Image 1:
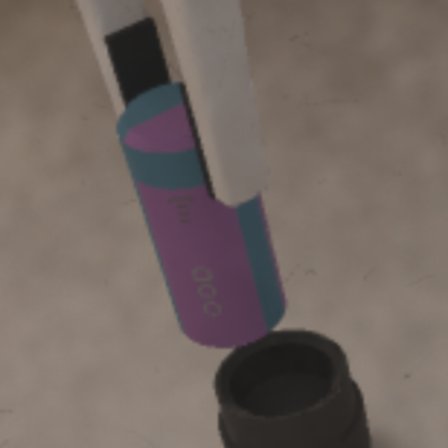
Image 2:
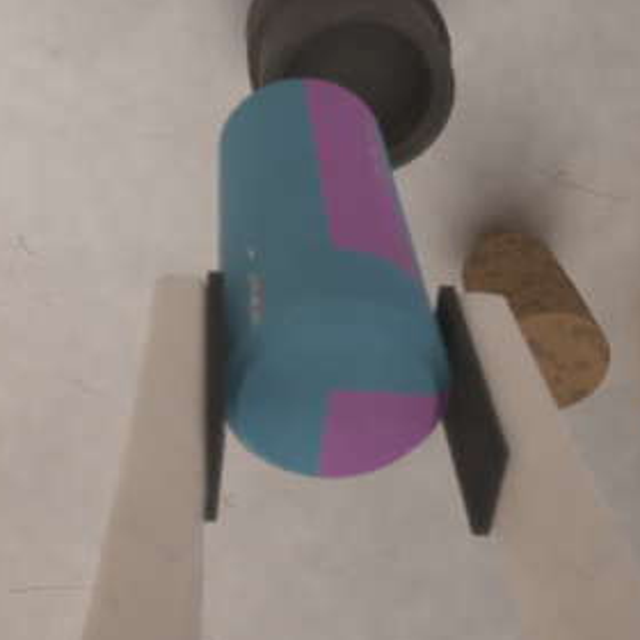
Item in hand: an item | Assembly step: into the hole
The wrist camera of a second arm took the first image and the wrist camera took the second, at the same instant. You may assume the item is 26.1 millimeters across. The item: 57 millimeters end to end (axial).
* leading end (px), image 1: (234, 317)
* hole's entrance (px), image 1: (281, 372)
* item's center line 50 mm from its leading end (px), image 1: (184, 138)
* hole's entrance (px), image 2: (358, 96)
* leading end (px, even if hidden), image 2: (299, 145)
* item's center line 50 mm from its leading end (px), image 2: (330, 361)
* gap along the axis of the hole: 13 mm
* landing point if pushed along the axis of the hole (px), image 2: (293, 106)
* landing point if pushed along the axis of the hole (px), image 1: (245, 358)
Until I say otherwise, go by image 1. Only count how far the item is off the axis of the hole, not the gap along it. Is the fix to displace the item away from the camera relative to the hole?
No
